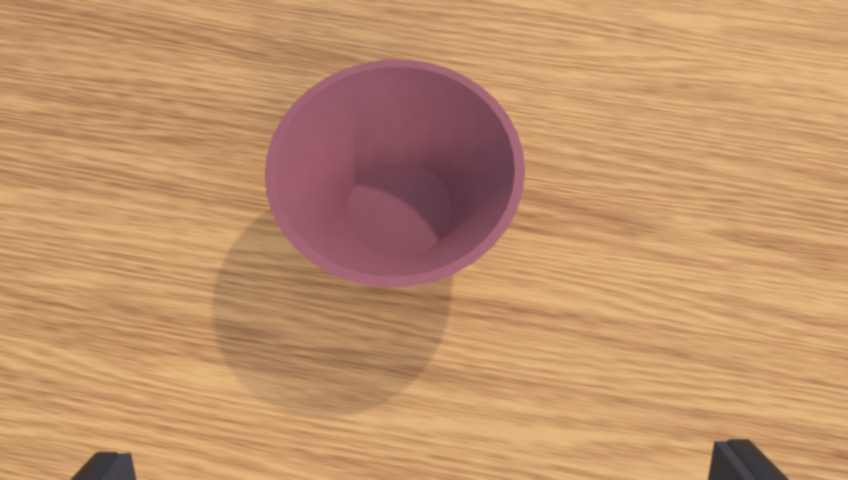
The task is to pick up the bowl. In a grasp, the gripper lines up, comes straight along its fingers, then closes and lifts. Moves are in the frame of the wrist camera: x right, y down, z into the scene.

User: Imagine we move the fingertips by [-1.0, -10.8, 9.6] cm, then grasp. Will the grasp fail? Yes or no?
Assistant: Yes

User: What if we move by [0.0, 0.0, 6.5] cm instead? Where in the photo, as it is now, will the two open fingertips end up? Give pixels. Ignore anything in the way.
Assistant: [246, 385] and [600, 378]

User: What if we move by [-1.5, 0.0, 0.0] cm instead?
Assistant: [56, 475] and [628, 463]

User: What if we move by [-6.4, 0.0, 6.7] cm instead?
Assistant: [39, 384] and [391, 377]

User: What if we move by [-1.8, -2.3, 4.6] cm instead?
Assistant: [157, 318] and [555, 311]

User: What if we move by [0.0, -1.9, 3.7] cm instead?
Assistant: [211, 340] and [635, 332]
